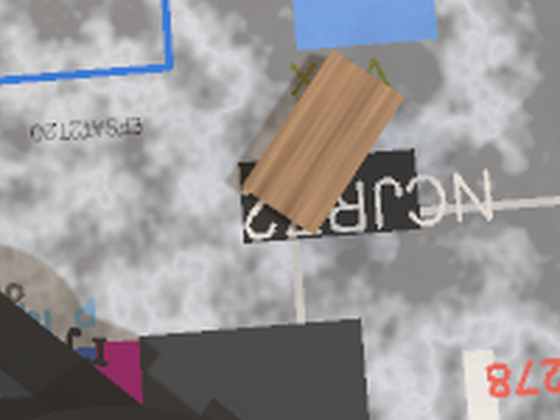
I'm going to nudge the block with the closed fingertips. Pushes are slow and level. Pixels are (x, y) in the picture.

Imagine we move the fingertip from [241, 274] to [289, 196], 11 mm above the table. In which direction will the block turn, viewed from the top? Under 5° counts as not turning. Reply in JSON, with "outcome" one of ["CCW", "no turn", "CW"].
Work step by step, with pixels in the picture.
In the picture, it goes mostly up.
The center of mass is at [323, 142].
The push's line passes through the center of mass.
Pushing up, through the center of mass, slides it with almost no turn.
Answer: {"outcome": "no turn"}
